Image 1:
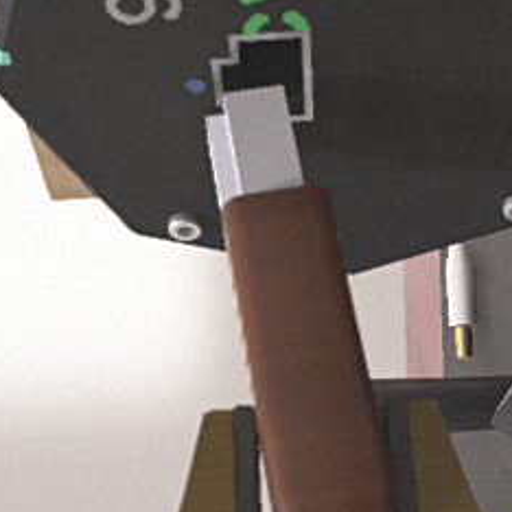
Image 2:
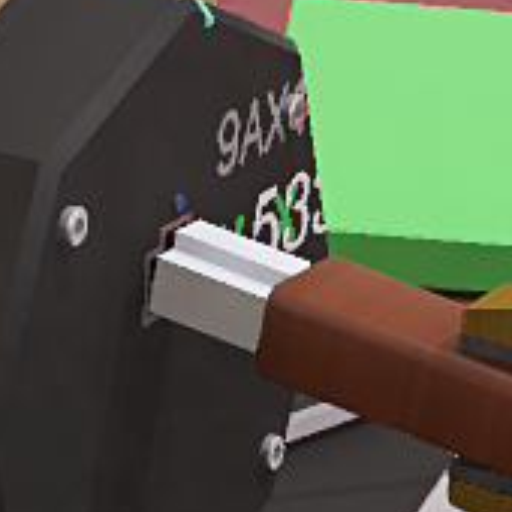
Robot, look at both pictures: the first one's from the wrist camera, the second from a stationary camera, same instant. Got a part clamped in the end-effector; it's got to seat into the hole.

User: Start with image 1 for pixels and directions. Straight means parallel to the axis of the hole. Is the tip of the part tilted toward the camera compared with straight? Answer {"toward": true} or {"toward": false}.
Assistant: {"toward": true}
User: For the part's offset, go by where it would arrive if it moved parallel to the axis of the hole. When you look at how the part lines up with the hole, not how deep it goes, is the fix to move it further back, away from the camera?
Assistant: No
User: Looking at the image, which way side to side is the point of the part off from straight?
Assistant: Left
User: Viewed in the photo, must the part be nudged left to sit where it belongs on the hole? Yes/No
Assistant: No
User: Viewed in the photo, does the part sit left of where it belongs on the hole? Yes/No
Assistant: Yes
